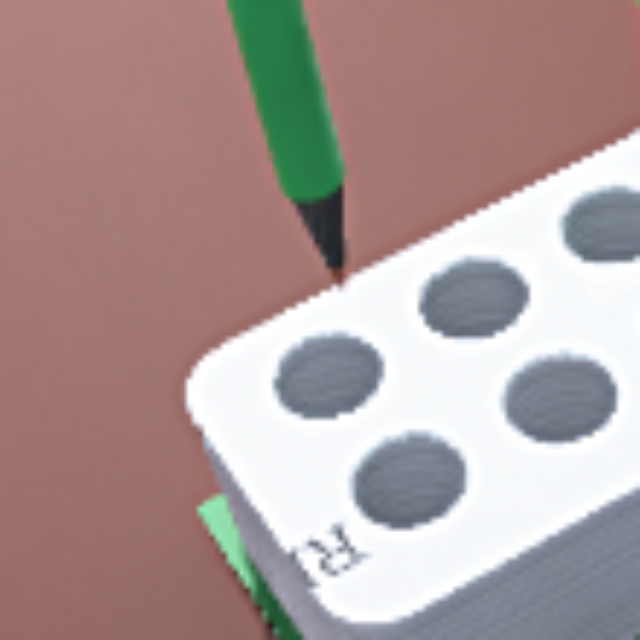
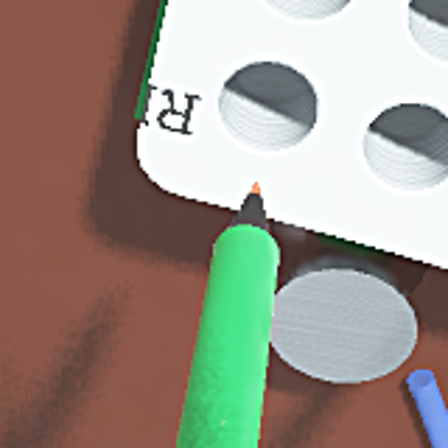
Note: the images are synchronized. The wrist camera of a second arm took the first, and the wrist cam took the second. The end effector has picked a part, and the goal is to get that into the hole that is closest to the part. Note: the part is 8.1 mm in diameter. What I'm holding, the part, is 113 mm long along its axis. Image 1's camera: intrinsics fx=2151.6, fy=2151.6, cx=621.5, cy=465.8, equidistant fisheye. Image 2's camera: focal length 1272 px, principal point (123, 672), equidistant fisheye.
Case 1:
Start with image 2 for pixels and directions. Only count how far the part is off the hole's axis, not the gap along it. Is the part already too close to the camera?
Yes
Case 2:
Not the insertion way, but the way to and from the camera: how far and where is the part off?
3.4 mm too close to the camera
